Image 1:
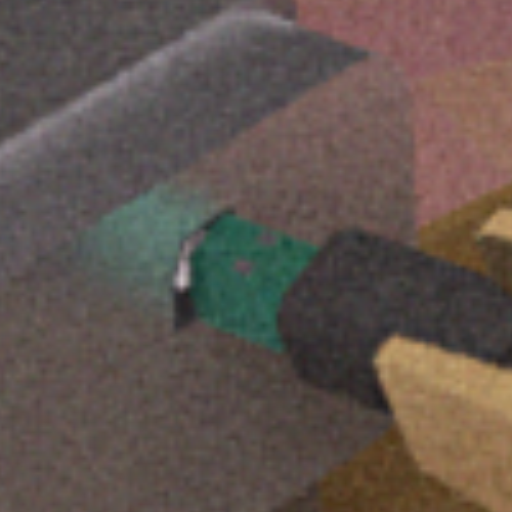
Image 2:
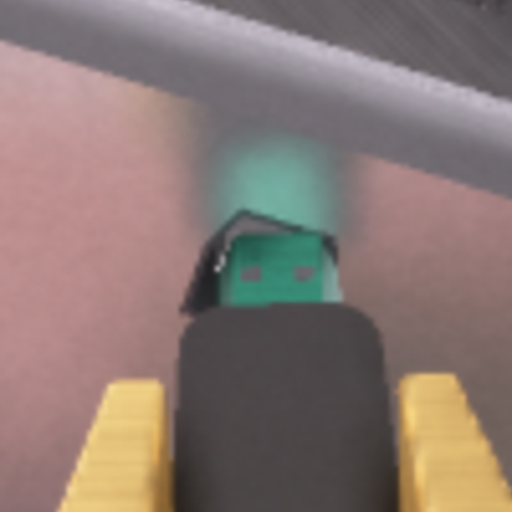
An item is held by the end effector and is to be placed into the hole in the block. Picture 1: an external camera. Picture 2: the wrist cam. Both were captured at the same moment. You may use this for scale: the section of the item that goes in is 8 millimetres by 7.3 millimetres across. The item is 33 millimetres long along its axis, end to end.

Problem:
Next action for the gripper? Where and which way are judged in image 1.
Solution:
Roll the item 21° clockwise, as seen from its back end. Shift the item 1 mm toward the bottom of the picture. Then push it straight in.
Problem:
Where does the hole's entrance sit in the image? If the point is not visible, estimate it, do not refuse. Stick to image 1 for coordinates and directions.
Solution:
[209, 266]
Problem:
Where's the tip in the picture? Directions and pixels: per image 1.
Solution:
[215, 261]
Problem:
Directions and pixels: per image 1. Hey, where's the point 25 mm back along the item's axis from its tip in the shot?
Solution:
[444, 347]
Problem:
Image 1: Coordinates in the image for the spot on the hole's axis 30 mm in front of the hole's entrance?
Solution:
[484, 370]
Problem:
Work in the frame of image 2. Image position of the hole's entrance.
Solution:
[267, 278]
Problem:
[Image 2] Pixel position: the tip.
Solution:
[277, 280]
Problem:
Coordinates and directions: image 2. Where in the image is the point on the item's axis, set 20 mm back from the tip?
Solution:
[284, 452]
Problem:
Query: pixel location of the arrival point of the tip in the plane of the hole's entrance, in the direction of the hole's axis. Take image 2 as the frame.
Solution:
[277, 278]
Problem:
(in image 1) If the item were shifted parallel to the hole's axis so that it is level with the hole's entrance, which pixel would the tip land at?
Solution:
[214, 261]
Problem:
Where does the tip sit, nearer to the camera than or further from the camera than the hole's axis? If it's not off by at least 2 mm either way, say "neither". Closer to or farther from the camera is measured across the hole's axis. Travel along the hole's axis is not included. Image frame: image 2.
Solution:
neither
